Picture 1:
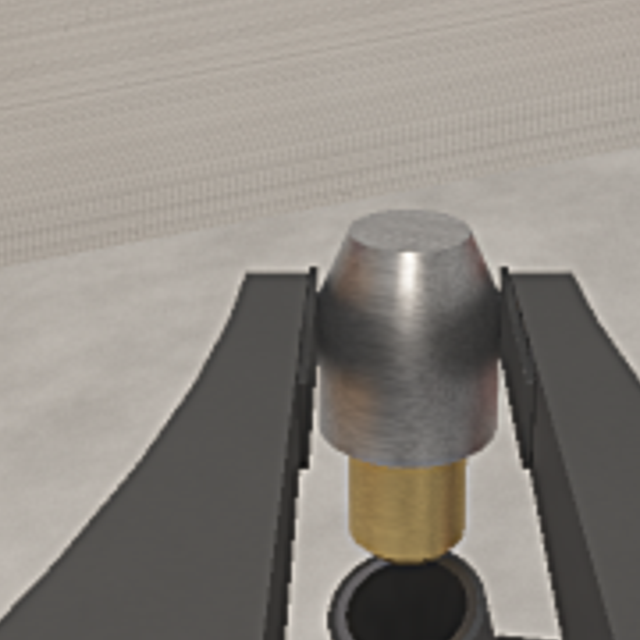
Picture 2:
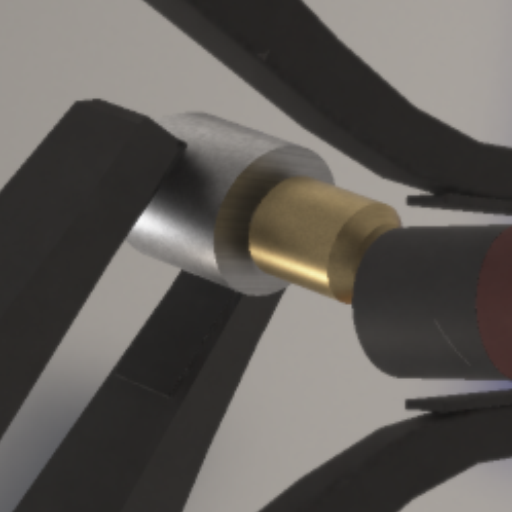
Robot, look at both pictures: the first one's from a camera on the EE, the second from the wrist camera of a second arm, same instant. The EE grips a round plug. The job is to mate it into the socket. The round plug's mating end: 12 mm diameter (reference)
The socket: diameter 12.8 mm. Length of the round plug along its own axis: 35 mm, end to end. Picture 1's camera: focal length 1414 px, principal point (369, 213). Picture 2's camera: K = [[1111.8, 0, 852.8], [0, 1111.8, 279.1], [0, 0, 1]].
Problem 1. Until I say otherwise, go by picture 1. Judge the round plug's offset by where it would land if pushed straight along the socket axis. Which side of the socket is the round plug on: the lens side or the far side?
the far side
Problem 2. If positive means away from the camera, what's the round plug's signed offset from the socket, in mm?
+4.6 mm
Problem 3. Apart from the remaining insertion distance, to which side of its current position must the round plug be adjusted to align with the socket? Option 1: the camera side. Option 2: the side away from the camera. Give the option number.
1
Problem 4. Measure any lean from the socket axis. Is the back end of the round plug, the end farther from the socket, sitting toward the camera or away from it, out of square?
Away from it
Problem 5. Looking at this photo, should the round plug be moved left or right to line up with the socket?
It should be moved left.
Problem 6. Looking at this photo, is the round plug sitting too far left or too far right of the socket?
It's sitting too far right.
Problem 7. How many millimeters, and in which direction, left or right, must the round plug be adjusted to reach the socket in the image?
1.8 mm, left
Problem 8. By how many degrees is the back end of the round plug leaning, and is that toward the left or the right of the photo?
13°, toward the right.
